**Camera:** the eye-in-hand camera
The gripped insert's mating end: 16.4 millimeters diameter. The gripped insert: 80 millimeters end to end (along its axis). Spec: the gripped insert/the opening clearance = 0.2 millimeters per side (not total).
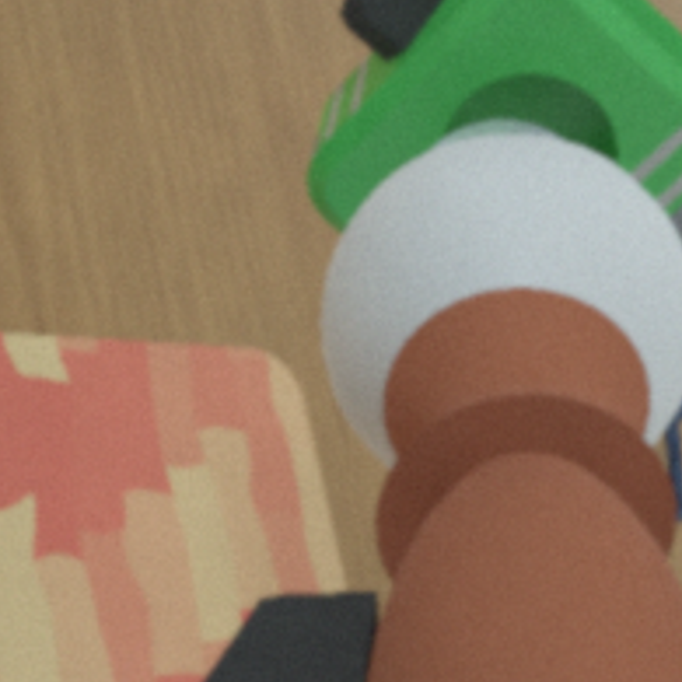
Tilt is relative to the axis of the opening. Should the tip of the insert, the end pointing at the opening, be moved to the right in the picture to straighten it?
Yes
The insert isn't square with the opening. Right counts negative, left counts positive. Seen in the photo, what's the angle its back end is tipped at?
-2°
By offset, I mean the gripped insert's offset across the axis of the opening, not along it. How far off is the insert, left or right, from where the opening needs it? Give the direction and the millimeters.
2.7 mm left
